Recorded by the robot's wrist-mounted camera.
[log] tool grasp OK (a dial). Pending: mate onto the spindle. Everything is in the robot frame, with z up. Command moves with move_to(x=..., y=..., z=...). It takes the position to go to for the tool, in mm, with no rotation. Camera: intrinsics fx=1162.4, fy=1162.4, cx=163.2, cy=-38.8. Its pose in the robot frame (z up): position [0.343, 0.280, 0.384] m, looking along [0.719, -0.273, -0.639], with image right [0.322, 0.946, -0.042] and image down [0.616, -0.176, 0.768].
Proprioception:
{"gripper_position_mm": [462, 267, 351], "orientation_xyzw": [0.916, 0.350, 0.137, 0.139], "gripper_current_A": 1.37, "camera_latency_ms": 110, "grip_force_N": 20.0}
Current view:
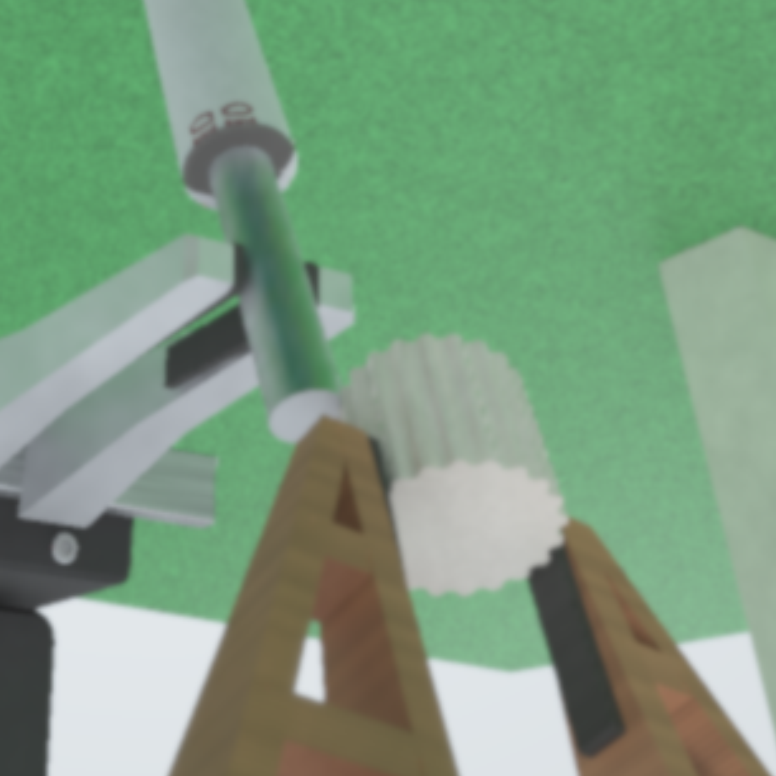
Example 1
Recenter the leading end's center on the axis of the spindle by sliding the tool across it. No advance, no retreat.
move_to(x=460, y=255, z=354)
